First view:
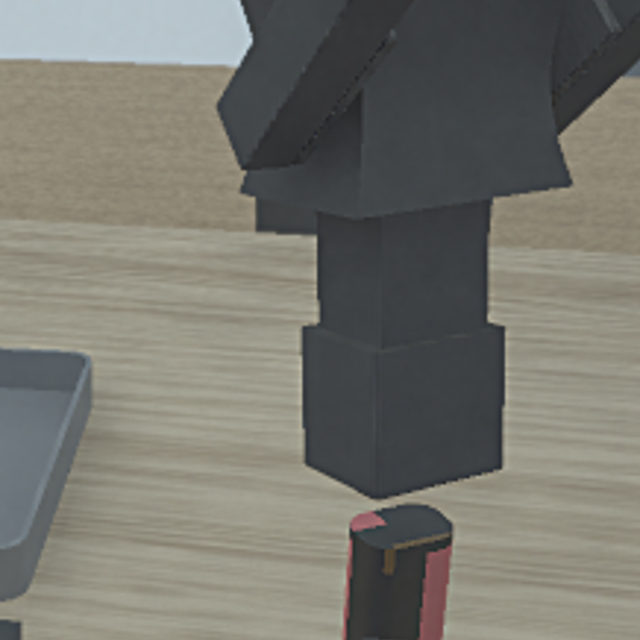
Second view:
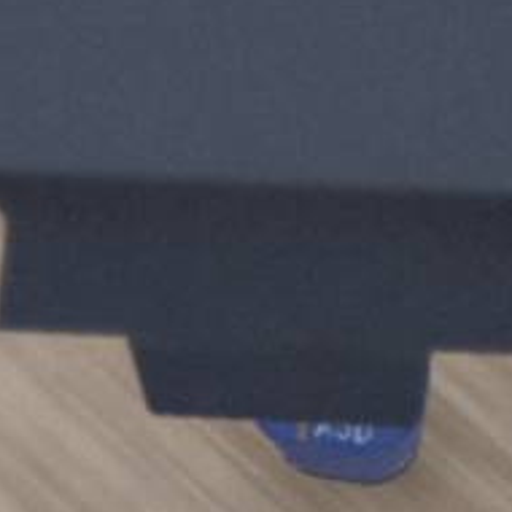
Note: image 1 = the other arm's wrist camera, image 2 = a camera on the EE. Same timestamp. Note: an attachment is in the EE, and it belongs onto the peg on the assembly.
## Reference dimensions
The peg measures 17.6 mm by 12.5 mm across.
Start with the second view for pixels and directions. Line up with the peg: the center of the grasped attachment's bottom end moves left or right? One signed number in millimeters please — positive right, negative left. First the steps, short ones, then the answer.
Bottom at (287, 314), peg at (318, 315)
Gap along the axis ≈ 13.5 mm
Pushed straight on, it lands at (293, 331)
Its miss has a component of 24.9 px left
Scale that way ≈ 9.45 px/mm
Offset = 24.9 / 9.45 = 2.6 mm
Answer: +2.6

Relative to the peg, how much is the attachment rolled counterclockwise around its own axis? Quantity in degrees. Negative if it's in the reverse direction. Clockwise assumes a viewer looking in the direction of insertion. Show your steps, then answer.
Across its bottom, its midline runs from (153, 308) to (421, 321)
Matched to the peg, that would run from (155, 294) to (420, 335)
So it's rolled about 6° counterclockwise
Answer: +6

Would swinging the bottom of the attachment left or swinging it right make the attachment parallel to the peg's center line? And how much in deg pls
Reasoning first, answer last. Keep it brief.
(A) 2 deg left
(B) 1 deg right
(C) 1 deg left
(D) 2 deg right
Bottom at (287, 314)
50 mm back along its center line: (280, 124)
If it were straight, that would be at (253, 229)
The difference has a component of 26.5 px right
At about 13.19 px/mm, that's 26.5 / 13.19 = 2.0 mm
Its tail end leans asin(2.0 / 50) = 2° that way, so its bottom points left
Answer: D

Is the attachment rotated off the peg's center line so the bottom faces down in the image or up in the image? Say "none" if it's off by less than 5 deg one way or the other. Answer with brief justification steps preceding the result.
Bottom at (287, 314)
50 mm back along its center line: (280, 124)
If it were straight, that would be at (253, 229)
The difference has a component of 106.6 px up in the image
At about 13.03 px/mm, that's 106.6 / 13.03 = 8.2 mm
Its tail end leans asin(8.2 / 50) = 9° that way, so its bottom points down in the image
Answer: down

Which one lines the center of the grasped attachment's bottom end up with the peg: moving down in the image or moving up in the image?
up

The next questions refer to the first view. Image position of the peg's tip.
(401, 525)

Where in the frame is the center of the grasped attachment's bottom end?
(401, 466)

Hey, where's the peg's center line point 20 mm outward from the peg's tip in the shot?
(410, 424)

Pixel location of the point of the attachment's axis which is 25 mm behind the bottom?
(401, 324)

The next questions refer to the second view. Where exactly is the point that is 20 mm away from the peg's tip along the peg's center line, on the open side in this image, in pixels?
(311, 289)

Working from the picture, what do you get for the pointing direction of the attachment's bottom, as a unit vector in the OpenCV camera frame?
[0.01, 0.45, 0.90]

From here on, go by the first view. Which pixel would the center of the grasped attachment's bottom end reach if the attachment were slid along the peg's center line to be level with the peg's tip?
(395, 533)
